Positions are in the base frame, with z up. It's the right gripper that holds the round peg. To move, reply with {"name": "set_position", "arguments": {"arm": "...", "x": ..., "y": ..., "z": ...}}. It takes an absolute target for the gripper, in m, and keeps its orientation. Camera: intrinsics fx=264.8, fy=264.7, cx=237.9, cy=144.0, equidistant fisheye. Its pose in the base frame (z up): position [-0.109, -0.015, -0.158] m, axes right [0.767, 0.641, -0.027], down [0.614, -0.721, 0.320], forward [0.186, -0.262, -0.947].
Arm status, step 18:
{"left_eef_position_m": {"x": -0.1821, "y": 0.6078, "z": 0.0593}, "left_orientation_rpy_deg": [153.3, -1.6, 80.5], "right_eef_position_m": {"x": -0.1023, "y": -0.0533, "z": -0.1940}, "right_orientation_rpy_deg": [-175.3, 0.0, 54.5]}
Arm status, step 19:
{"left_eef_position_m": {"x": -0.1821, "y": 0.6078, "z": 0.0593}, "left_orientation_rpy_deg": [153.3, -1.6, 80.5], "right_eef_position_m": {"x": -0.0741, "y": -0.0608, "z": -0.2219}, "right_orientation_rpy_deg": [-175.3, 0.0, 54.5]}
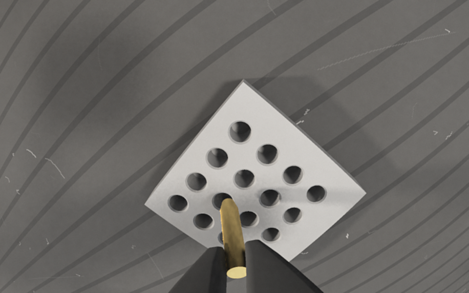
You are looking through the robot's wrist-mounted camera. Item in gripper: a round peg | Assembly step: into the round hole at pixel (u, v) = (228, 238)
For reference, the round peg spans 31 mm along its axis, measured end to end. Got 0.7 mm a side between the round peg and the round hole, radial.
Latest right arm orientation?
[-175.3, 0.0, 54.5]
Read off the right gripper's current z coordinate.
-0.2219
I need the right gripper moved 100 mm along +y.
{"name": "set_position", "arguments": {"arm": "right", "x": -0.0741, "y": 0.0392, "z": -0.2219}}
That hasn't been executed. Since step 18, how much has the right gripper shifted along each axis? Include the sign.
{"x": 0.0282, "y": -0.0075, "z": -0.0279}
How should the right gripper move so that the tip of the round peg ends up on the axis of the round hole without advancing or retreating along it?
{"name": "set_position", "arguments": {"arm": "right", "x": -0.0600, "y": -0.0790, "z": -0.2219}}
